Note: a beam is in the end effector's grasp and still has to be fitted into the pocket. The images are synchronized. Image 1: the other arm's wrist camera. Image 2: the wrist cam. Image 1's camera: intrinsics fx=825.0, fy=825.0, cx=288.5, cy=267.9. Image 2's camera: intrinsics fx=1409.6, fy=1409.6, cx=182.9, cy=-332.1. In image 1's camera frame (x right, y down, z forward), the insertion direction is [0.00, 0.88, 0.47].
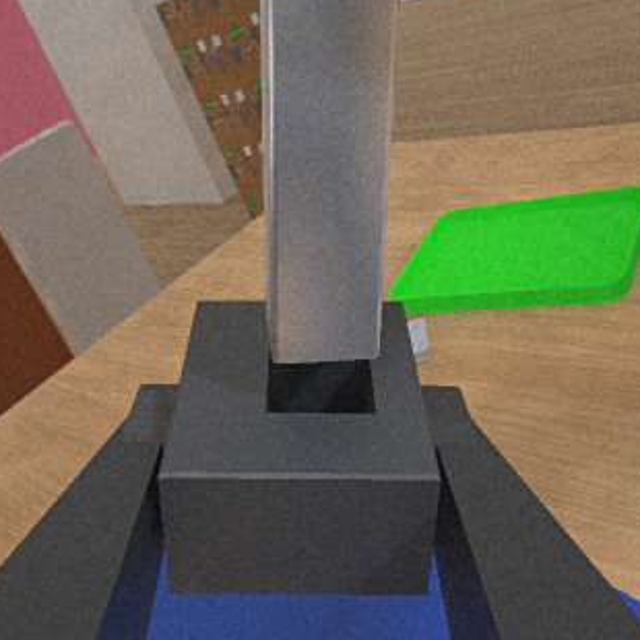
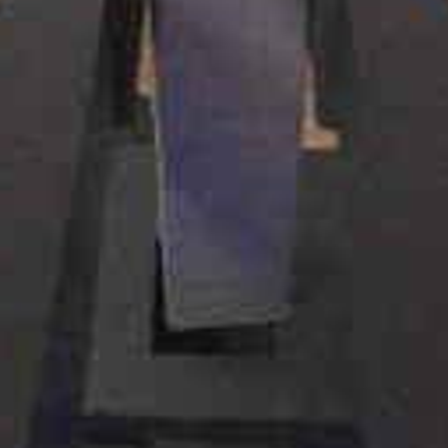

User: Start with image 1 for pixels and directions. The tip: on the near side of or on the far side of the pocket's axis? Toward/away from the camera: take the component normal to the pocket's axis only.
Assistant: Far side
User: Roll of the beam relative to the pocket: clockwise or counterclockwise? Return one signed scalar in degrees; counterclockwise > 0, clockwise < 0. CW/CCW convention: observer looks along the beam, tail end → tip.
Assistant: +6
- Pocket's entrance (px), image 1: [319, 380]
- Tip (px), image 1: [320, 332]
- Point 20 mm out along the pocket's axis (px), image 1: [322, 261]
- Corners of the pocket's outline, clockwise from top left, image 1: [269, 350], [368, 351], [376, 413], [265, 413]
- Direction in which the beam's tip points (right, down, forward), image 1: [0.00, 0.88, 0.47]
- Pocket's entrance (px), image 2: [213, 293]
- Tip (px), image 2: [222, 265]
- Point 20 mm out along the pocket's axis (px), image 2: [213, 218]
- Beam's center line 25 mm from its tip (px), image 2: [223, 163]
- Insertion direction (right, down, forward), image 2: [0.02, 0.75, 0.67]
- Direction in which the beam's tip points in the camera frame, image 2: [0.02, 0.75, 0.67]
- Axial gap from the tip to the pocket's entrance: 7.8 mm
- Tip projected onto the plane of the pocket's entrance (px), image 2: [222, 292]
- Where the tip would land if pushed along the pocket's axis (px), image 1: [319, 375]
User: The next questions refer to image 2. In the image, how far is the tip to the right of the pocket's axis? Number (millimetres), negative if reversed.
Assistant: +1.1
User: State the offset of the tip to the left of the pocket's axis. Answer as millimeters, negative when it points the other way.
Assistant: -1.1
